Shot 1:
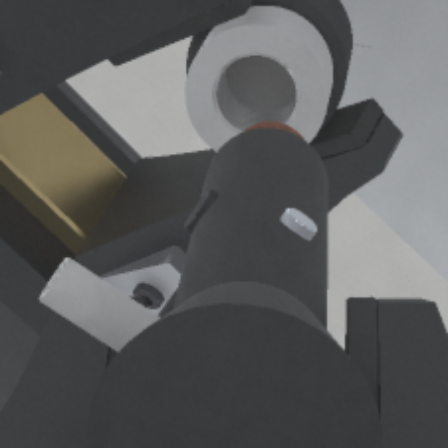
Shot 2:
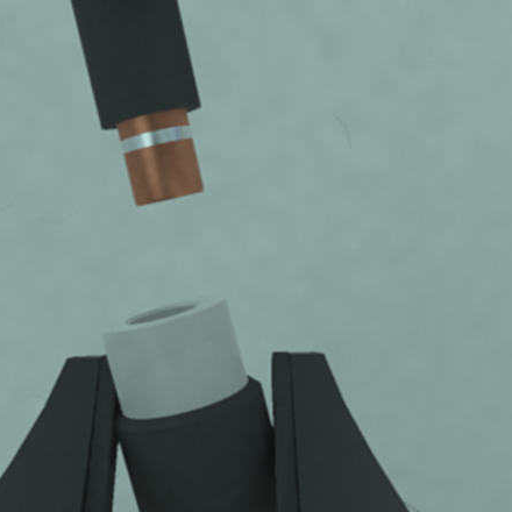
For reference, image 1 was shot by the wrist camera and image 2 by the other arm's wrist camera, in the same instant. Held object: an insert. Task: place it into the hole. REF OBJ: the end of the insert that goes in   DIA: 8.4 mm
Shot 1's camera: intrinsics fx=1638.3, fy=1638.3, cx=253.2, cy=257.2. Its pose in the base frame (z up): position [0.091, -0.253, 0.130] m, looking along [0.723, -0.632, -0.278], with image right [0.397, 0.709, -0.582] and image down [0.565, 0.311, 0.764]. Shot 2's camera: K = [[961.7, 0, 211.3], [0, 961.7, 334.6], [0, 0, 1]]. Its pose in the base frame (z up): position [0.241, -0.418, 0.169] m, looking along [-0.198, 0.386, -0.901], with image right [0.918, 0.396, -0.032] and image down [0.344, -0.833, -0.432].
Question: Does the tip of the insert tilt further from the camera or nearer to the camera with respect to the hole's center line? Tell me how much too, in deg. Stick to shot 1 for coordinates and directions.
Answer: 1.6° further

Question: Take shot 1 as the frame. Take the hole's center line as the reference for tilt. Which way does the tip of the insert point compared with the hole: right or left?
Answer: Left

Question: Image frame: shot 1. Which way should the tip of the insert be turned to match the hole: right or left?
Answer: Right

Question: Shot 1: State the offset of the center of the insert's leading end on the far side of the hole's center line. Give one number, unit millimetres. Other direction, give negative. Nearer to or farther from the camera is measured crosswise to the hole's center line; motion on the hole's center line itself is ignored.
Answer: +2.3
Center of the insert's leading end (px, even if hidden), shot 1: (270, 159)
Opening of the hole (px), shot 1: (256, 95)
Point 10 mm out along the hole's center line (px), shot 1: (246, 119)
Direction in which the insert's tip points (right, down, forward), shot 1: [0.05, -0.33, 0.94]
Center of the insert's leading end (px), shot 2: (170, 199)
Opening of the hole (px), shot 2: (162, 312)
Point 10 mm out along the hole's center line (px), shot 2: (141, 232)
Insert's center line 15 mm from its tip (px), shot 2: (140, 72)
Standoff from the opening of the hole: 12.9 mm
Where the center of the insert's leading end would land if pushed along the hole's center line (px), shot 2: (198, 303)
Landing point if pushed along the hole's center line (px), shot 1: (281, 126)
